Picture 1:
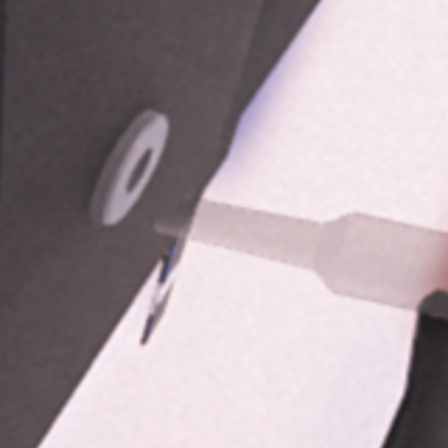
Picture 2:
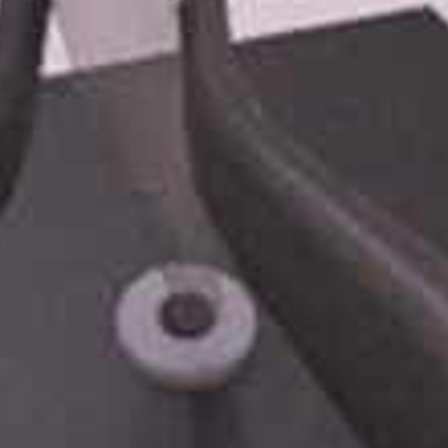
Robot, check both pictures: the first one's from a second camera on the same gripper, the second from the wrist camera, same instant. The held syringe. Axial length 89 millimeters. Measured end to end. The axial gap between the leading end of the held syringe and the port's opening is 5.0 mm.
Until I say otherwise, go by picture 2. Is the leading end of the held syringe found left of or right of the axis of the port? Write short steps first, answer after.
Tip at [200, 313], port at [186, 315]
Gap along the axis ≈ 5.0 mm
Pushed straight in, it lands at [199, 349]
Its miss has a component of 13.9 px right
Scale that way ≈ 9.85 px/mm
Offset = 13.9 / 9.85 = 1.4 mm
Final answer: right
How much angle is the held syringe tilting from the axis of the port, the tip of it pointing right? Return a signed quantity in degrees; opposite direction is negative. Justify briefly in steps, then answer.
Tip at [200, 313]
30 mm back along its center line: [133, 67]
If it were straight, that would be at [209, 59]
The difference has a component of 75.9 px left
At about 11.53 px/mm, that's 75.9 / 11.53 = 6.6 mm
Its tail end leans asin(6.6 / 30) = 13° that way, so its tip points right
Final answer: 13
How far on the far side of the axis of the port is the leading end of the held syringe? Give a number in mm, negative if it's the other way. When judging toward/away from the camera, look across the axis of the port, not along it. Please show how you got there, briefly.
Picture 2: tip at [200, 313], port at [186, 315]
Picture 1: tip at [162, 212], port at [139, 171]
Let g be the gap along the axis, d the offset away from picture 2's camera, and s the offset to the right in picture 2
s ≈ 1.4 mm
In picture 2 it looks 0.3 mm out along the axis: 0.67 g + 0.74 d - 0.01 s = 0.3
In picture 1 it looks 4.3 mm out along the axis: 0.98 g + 0.18 d + 0.1 s = 4.3
Solving: g = 5.0 mm, d = -4.1 mm
Final answer: -4.1
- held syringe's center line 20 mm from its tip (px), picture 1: [332, 249]
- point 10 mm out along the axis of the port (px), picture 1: [219, 205]
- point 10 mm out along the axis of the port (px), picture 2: [188, 242]
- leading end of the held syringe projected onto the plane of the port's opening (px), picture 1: [120, 194]
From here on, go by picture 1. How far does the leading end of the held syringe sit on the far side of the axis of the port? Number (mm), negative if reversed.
-2.9
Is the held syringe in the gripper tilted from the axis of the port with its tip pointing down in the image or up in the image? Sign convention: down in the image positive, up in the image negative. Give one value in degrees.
10
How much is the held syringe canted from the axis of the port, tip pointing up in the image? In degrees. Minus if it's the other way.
-10
